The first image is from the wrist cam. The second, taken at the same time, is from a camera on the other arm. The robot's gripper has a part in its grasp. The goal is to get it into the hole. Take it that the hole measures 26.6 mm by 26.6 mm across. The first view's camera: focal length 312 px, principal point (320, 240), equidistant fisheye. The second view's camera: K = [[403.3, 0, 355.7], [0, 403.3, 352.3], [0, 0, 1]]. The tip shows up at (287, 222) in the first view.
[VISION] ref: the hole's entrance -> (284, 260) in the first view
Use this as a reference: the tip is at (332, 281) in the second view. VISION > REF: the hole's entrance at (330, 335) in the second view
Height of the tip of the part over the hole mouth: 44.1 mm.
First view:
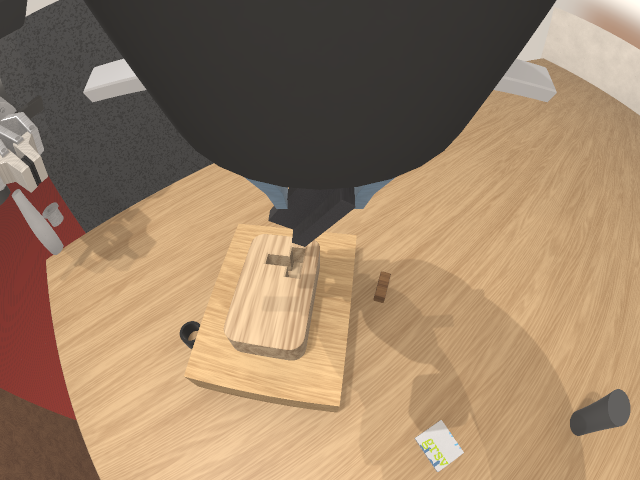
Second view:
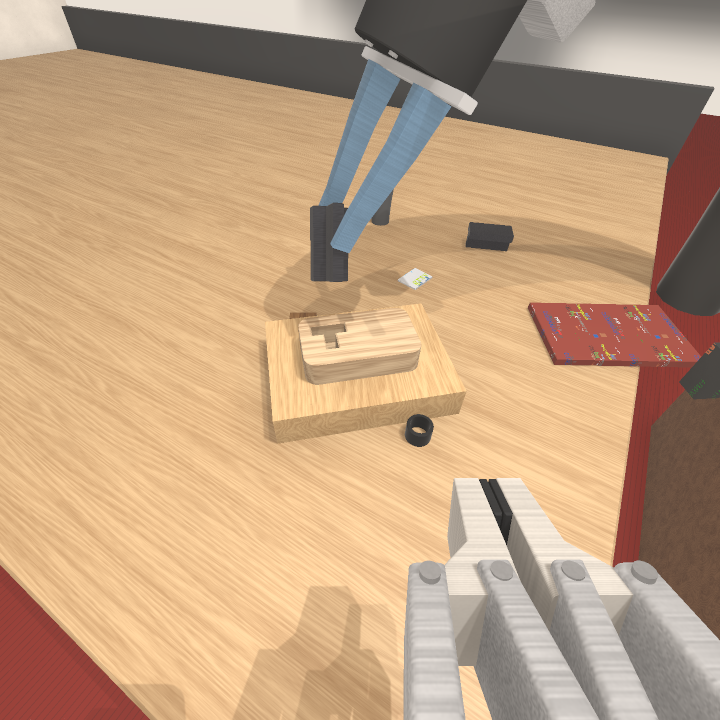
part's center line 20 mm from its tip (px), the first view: (303, 206)
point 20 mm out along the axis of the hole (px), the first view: (281, 242)
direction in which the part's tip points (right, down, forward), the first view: [-0.52, 0.40, 0.75]
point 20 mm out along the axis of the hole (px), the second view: (329, 315)
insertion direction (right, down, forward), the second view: [-0.02, 0.70, 0.71]
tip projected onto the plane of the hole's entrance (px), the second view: (333, 328)
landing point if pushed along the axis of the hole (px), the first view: (292, 265)

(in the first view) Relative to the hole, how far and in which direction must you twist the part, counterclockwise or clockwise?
Twist it 8° clockwise.

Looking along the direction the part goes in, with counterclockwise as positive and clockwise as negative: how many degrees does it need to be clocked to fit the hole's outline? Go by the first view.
-8°

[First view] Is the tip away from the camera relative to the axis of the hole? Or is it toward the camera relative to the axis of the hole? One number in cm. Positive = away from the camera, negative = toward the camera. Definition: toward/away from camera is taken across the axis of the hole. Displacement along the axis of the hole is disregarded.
-0.61

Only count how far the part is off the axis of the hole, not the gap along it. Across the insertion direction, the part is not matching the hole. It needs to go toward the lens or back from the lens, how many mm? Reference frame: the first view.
Back from the lens, 6.1 mm.

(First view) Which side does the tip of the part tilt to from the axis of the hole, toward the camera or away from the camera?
away

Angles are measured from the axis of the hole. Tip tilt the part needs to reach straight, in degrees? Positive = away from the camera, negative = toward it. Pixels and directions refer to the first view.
-18°

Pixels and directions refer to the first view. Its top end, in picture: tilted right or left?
right

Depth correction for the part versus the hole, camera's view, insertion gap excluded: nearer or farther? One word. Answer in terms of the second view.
nearer

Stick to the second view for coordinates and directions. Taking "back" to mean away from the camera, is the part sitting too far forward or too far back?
too far back
